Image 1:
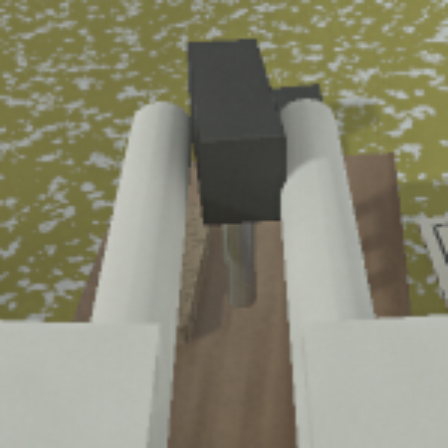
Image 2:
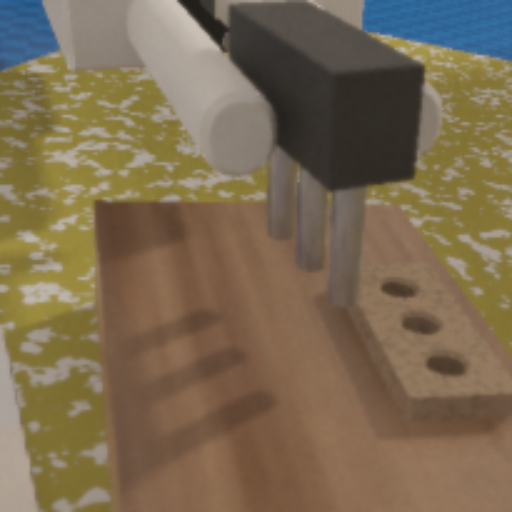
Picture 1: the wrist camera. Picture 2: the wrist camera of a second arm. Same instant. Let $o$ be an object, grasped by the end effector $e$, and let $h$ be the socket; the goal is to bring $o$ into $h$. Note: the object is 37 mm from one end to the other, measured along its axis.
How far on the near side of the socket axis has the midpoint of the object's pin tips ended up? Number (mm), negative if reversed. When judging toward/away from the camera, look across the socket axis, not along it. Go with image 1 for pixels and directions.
+12
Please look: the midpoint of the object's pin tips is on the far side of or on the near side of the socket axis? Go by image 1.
near side
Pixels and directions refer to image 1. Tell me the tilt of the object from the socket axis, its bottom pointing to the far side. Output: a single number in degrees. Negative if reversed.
+1
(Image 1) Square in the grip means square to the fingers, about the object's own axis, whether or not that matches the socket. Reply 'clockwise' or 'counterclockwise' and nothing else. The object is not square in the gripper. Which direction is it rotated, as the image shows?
counterclockwise
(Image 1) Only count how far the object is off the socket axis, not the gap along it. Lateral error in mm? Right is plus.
15 mm
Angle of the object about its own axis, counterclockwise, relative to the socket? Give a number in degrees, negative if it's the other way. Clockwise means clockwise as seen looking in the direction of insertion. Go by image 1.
+11
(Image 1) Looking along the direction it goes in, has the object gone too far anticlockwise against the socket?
Yes
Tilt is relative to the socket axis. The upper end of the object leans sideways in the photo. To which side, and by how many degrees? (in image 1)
Right, 4°
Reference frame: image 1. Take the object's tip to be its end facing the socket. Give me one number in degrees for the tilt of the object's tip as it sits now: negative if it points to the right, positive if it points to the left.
+4°
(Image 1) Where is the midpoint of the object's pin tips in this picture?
(235, 259)
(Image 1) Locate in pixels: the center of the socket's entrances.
(157, 260)
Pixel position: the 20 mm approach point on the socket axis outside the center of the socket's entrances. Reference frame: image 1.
(142, 176)
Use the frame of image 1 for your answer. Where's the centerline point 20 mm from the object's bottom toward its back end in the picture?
(233, 168)
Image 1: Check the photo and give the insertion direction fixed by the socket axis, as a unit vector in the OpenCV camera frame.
[0.10, 0.93, 0.35]
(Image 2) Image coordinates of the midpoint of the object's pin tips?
(310, 265)
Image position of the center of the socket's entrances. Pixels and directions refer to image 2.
(421, 322)
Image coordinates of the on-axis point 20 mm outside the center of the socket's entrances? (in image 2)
(443, 208)
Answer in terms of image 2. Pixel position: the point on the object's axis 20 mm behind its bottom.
(314, 145)
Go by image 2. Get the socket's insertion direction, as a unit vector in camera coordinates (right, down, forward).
[-0.13, 0.84, 0.52]
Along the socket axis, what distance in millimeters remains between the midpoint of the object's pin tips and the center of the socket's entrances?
6 mm
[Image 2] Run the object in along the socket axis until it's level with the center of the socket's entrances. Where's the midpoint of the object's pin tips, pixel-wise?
(306, 299)
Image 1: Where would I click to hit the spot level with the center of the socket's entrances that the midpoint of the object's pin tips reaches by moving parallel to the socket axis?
(239, 284)
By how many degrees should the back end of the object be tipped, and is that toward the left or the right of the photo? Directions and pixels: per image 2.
4°, toward the right.
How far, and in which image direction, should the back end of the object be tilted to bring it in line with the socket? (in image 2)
4° to the right
